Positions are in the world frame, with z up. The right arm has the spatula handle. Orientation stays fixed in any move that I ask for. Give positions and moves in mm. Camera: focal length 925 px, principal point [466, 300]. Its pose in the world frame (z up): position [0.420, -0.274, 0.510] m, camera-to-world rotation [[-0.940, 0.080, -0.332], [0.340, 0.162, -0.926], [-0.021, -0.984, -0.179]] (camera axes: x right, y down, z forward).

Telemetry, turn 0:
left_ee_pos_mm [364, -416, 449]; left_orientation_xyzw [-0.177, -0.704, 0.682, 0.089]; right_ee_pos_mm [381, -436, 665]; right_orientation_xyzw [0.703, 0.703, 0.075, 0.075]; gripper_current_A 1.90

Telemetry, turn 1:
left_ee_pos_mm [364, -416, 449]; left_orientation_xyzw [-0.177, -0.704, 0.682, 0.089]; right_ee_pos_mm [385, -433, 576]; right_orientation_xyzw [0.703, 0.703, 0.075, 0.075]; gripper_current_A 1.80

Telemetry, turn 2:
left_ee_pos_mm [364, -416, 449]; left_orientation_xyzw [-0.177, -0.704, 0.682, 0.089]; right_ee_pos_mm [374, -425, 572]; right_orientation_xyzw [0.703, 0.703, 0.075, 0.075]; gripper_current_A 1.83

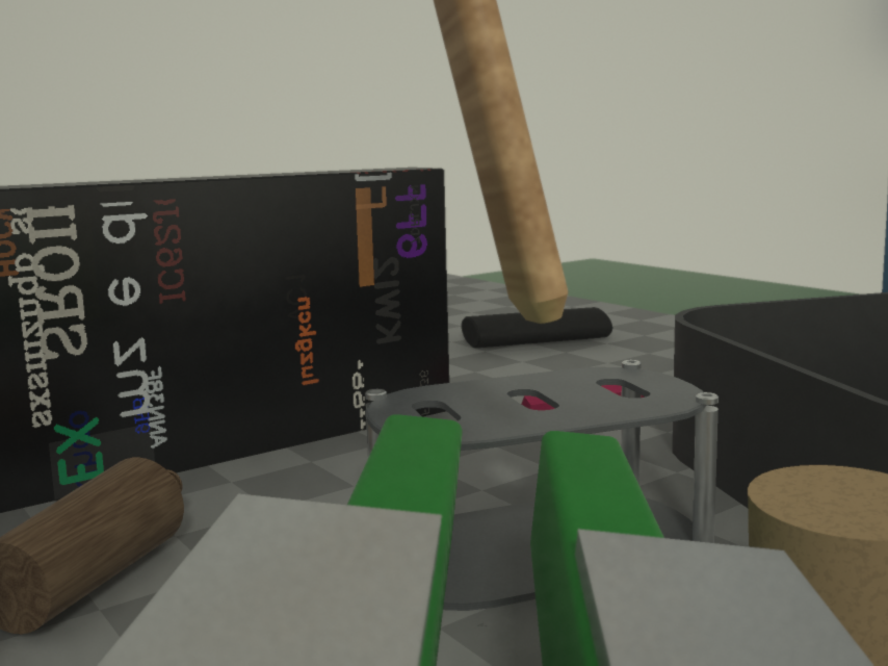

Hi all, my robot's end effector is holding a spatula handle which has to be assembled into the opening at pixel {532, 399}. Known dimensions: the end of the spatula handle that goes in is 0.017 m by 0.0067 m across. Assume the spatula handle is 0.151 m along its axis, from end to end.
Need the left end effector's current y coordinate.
-416
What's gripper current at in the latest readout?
1.83 A
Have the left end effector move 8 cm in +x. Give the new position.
[444, -416, 449]
